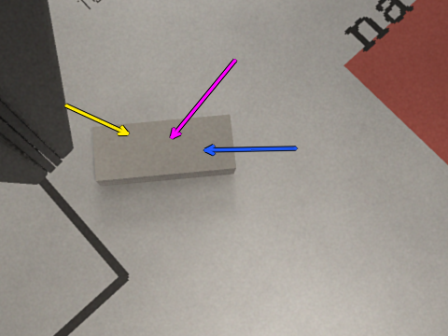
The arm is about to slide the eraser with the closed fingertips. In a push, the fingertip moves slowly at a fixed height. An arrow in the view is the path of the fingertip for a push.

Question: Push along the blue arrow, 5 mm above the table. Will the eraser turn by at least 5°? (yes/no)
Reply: no
